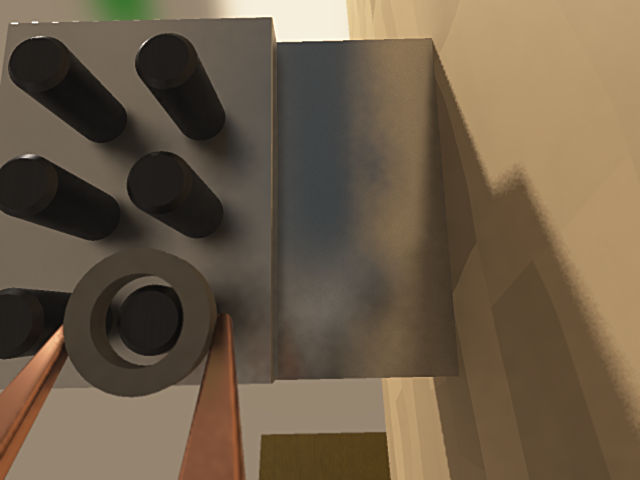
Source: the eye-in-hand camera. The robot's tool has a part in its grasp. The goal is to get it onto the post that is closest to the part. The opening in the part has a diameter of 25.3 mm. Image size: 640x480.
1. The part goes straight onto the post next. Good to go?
Yes. It's lined up and straight, so slide it straight on.
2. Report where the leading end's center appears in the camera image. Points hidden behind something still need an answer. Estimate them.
[149, 319]
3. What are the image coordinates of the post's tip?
[149, 319]
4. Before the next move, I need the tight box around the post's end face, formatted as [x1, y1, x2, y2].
[120, 291, 178, 349]
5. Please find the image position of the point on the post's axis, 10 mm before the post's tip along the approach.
[133, 320]
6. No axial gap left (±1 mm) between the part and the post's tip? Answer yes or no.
Yes
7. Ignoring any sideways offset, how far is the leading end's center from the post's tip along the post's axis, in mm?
0.1 mm
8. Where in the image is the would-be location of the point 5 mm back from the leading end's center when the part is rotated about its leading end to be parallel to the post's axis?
[141, 320]
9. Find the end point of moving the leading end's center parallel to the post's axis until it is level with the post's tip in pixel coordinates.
[149, 319]
